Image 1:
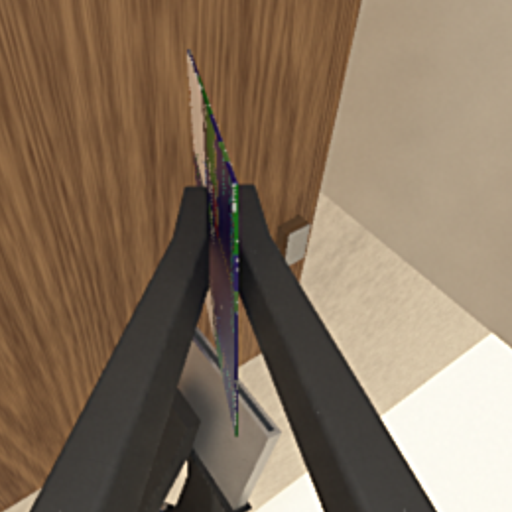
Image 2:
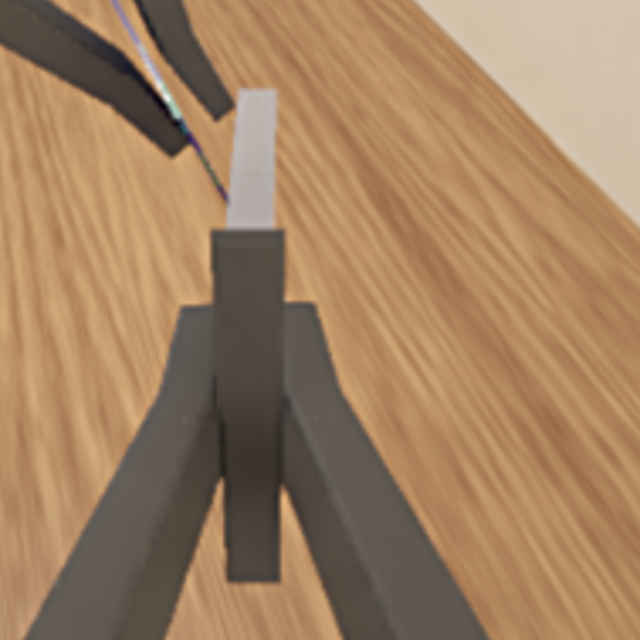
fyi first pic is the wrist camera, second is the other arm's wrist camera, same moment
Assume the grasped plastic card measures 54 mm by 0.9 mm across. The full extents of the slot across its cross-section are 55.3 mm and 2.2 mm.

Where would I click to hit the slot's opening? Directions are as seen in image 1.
(216, 360)
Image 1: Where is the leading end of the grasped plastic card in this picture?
(218, 353)
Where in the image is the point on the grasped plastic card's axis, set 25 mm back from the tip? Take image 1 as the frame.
(216, 300)
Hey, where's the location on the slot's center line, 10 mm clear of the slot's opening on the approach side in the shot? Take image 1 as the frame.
(224, 337)
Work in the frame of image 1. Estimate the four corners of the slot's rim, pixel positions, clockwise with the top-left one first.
(168, 303), (173, 302), (274, 429), (268, 432)
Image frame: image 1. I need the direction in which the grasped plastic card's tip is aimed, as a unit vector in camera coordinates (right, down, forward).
[0.05, 0.75, 0.66]
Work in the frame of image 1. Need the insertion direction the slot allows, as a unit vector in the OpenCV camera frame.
[-0.23, 0.83, 0.50]
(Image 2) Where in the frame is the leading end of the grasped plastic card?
(256, 251)
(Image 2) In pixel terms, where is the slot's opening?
(258, 266)
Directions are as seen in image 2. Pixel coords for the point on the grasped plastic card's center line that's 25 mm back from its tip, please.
(214, 177)
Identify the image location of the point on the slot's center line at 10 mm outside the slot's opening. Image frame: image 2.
(260, 230)
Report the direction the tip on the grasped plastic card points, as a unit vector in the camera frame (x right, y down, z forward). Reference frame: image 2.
[0.25, 0.62, -0.74]
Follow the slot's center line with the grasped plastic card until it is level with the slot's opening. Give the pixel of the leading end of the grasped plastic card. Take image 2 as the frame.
(255, 264)
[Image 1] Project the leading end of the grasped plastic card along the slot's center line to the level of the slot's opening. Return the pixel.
(215, 361)
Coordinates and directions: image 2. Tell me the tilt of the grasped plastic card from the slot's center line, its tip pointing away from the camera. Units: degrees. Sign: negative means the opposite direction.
-2
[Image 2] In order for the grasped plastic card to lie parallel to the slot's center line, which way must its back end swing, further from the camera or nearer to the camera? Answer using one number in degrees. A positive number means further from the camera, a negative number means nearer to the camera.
-2
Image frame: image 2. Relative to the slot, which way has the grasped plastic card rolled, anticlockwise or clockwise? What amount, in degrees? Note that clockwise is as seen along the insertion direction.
24° clockwise
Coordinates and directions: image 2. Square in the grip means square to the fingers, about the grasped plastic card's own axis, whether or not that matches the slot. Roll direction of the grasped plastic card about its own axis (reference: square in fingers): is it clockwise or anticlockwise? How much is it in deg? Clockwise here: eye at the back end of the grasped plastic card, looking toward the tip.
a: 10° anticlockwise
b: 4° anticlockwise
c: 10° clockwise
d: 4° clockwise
a
